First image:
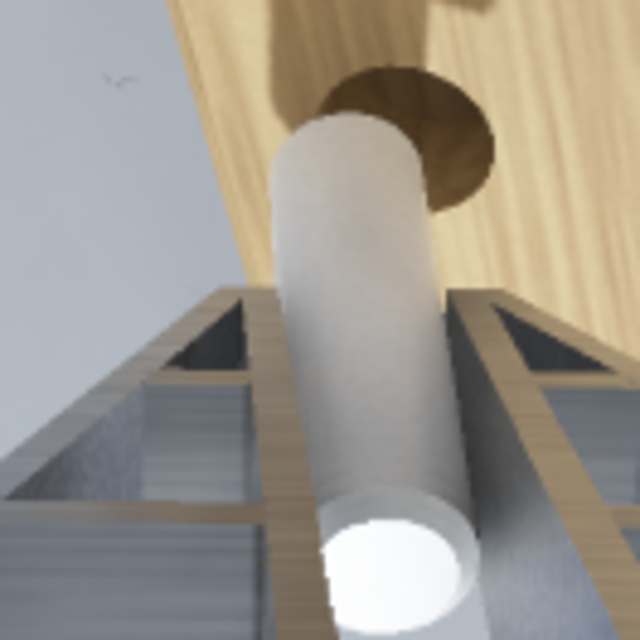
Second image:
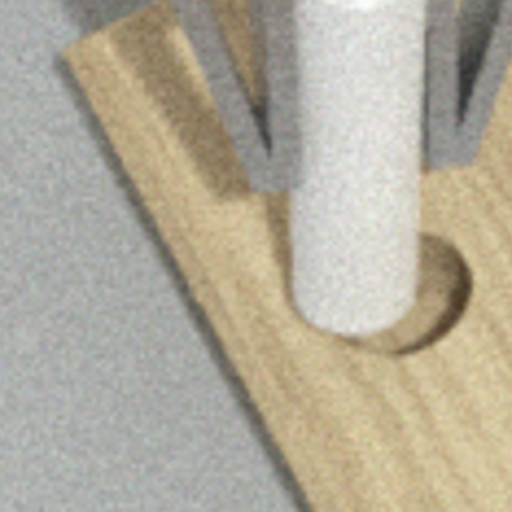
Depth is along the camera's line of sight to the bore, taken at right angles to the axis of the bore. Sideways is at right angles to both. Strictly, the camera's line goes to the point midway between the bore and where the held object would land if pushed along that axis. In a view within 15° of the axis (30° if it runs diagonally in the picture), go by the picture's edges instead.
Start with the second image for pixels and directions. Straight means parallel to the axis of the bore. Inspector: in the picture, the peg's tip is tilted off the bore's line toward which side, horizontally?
Left

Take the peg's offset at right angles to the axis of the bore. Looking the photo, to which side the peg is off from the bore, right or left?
Left

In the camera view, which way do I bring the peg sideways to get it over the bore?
To the right

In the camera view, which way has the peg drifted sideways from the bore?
To the left

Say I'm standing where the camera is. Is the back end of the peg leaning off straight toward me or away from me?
Away
